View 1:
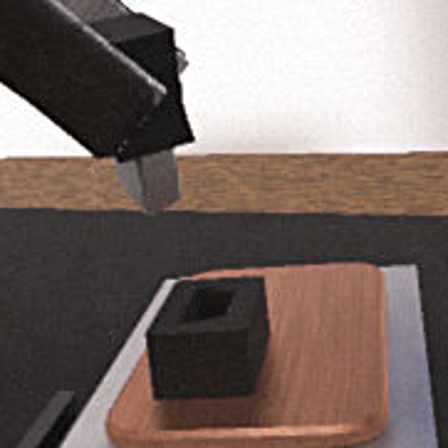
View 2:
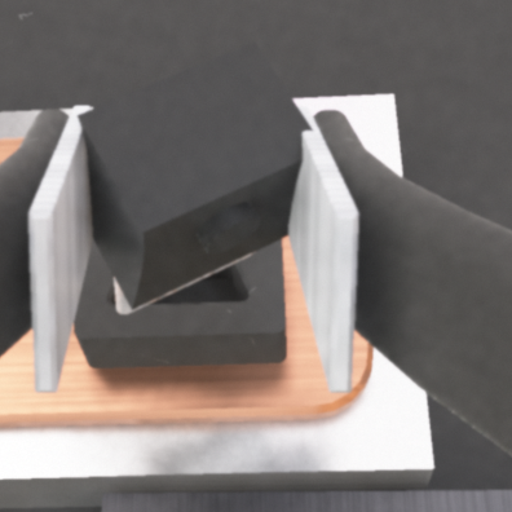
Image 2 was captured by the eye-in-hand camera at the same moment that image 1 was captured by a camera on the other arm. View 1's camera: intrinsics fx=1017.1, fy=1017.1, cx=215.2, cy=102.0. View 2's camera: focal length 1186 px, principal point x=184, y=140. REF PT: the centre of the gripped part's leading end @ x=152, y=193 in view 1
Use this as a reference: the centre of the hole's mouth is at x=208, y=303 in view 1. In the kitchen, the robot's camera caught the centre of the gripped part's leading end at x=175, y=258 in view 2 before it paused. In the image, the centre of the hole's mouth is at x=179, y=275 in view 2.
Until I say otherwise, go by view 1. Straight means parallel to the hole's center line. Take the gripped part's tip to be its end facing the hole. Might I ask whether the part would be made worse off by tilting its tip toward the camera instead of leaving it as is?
No

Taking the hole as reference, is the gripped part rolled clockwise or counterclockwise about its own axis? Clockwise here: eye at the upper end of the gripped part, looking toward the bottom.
counterclockwise

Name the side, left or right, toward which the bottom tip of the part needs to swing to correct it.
left

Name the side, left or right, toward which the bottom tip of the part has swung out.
right
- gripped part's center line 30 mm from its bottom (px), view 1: x=122, y=45
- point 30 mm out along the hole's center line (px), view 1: x=191, y=154
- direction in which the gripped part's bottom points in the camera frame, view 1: [0.17, 0.94, 0.30]
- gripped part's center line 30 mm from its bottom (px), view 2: x=198, y=147
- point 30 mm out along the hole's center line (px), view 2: x=159, y=178
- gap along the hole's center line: 23 mm
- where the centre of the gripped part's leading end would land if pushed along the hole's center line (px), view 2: x=189, y=325
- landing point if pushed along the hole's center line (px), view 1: x=166, y=308

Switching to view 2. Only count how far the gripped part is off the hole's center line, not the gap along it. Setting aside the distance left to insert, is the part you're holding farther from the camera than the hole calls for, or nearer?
Nearer

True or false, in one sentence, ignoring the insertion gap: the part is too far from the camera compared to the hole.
False, it is not too far from the camera.

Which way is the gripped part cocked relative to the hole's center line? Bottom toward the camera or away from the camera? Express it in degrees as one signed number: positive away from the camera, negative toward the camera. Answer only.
4
